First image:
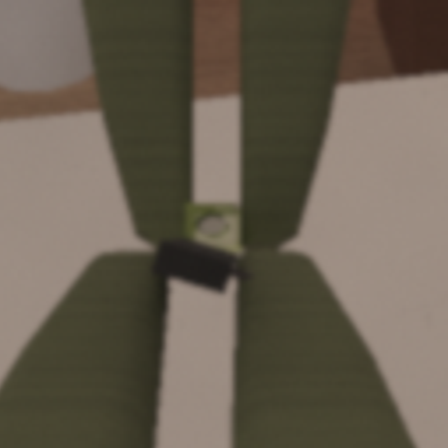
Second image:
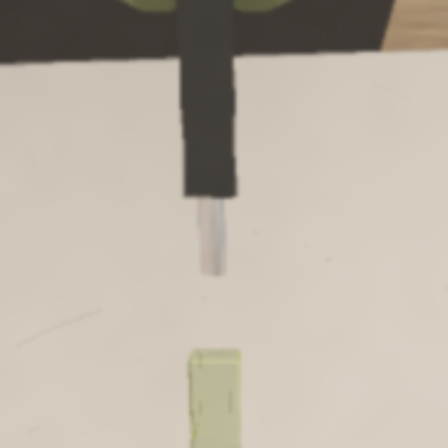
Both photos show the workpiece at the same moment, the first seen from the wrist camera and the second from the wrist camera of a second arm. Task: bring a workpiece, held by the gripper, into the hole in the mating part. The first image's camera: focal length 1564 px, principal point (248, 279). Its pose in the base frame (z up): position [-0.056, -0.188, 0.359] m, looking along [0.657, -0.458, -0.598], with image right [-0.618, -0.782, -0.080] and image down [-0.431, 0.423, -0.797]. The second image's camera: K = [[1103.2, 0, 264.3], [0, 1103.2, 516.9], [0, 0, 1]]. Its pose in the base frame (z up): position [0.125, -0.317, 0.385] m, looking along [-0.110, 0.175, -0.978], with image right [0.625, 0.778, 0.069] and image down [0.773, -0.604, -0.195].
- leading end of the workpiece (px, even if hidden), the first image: (210, 256)
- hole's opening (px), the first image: (211, 223)
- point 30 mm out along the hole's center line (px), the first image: (201, 211)
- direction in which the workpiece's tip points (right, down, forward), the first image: [0.00, -0.03, 1.00]
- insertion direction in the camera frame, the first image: [0.01, 0.01, 1.00]
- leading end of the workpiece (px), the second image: (213, 274)
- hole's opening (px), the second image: (214, 353)
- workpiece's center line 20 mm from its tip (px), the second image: (208, 118)
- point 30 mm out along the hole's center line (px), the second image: (209, 121)
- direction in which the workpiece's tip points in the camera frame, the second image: [0.01, 0.91, 0.41]
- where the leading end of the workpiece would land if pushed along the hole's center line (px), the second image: (214, 343)
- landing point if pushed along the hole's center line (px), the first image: (212, 257)

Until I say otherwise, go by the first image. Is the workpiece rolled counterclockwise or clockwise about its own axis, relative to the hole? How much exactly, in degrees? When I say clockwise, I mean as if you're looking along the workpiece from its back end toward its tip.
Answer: Unclear from this view: probably between 32° clockwise and 1° clockwise. A closer look or another angle would help.

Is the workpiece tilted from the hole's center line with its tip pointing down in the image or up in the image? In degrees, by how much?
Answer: 2° up

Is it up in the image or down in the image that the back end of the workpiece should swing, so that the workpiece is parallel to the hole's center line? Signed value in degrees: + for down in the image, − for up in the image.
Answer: -2

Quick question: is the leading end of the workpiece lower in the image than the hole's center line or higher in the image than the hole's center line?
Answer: lower

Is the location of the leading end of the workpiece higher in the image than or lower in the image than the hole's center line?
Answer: lower

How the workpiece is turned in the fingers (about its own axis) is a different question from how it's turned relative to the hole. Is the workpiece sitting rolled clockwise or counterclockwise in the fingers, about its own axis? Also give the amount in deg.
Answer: Unclear from this view: somewhere between 42° clockwise and 12° clockwise. I'd look again from closer, or from another side.

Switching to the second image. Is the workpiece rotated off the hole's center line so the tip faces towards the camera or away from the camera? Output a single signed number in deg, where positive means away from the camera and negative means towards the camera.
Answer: -2

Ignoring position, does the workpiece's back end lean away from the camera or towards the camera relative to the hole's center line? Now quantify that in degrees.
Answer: 2° away
